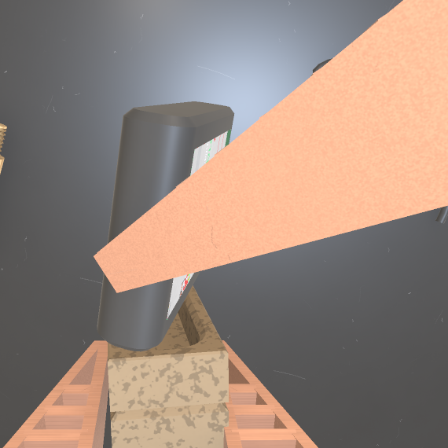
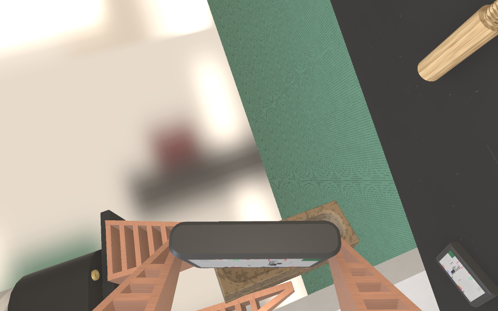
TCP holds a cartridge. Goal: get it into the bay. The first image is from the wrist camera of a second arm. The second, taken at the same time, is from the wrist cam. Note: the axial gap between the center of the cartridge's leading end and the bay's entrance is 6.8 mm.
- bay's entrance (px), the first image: [152, 294]
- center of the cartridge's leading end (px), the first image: [163, 289]
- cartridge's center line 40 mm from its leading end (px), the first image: [191, 108]
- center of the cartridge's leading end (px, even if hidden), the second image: [255, 253]
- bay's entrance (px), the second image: [285, 243]
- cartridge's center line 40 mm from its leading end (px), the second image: [254, 238]
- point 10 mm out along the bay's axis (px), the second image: [287, 236]
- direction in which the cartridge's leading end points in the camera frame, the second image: [0.01, 0.41, 0.91]
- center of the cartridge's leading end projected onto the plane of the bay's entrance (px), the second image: [254, 258]
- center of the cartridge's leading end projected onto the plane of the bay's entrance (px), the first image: [163, 318]
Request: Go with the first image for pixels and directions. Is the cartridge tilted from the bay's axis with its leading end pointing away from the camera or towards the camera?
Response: away
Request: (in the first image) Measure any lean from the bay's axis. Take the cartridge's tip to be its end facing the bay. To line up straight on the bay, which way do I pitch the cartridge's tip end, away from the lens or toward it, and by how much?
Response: Toward the lens, 5.4°
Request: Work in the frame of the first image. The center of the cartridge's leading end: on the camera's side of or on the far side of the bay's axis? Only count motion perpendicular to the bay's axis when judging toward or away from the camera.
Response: camera's side
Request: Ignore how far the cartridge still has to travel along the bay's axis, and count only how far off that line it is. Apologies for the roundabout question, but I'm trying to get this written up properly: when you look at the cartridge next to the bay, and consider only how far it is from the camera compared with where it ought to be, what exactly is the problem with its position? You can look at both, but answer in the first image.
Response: It's too close to the camera
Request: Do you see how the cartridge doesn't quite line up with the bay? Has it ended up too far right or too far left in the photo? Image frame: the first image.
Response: It's ended up too far right.
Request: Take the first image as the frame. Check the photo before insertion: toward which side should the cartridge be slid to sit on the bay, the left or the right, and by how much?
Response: The left, 2.6 mm
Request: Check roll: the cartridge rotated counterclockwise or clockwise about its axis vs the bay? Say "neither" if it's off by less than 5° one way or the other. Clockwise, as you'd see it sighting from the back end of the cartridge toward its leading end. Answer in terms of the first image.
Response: clockwise
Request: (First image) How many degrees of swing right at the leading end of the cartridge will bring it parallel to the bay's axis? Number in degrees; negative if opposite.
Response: 9.8
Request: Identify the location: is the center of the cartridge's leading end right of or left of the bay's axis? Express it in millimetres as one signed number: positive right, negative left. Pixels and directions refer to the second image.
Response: -12.2
